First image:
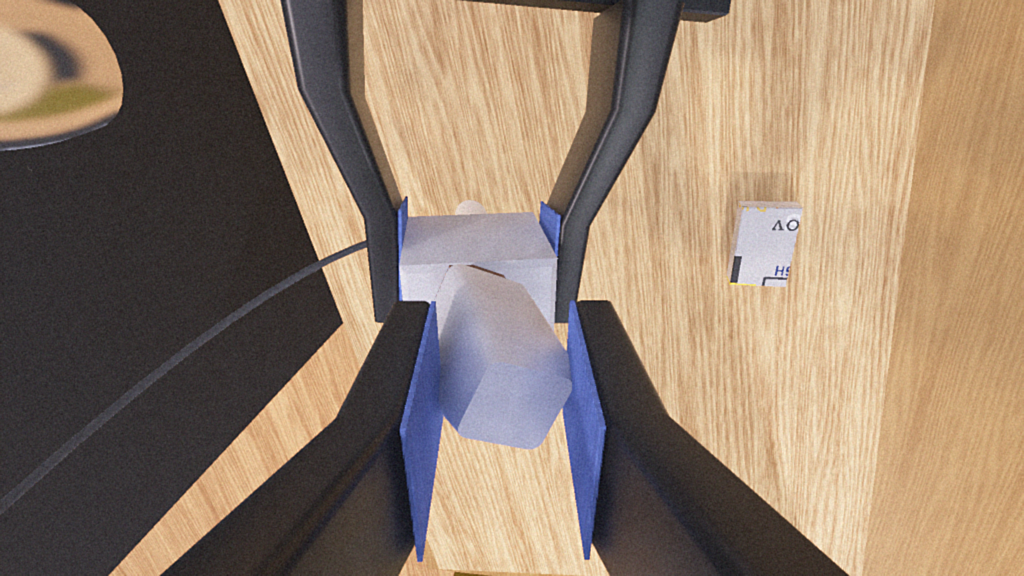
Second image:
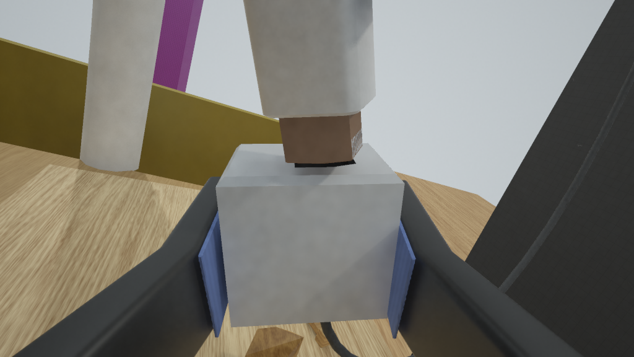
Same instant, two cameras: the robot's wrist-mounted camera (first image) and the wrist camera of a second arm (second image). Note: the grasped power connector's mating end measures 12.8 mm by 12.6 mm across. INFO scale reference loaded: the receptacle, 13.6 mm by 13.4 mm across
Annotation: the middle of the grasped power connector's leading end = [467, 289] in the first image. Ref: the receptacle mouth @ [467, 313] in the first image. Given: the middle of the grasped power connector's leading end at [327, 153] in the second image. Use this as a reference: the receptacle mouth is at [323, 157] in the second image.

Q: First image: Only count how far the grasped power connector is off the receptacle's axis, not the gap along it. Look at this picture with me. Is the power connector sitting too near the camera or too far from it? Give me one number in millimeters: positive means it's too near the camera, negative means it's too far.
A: +8.2 mm
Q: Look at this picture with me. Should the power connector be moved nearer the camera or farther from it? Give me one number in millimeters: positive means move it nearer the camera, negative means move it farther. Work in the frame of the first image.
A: -8.2 mm
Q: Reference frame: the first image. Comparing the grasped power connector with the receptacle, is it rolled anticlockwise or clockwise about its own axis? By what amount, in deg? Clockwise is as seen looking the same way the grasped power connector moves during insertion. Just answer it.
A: Clockwise, 25°
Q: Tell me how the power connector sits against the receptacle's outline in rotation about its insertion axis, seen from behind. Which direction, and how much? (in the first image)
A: Clockwise, 25 degrees
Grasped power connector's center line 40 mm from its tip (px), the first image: [511, 396]
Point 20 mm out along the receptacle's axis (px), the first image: [472, 360]
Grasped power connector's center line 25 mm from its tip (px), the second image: [313, 17]
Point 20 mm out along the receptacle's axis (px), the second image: [325, 66]
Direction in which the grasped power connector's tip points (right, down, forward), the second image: [0.11, 0.92, 0.38]
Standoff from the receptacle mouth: 3.6 mm
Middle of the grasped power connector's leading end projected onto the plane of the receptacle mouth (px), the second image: [326, 169]
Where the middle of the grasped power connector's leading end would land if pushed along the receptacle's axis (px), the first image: [466, 283]
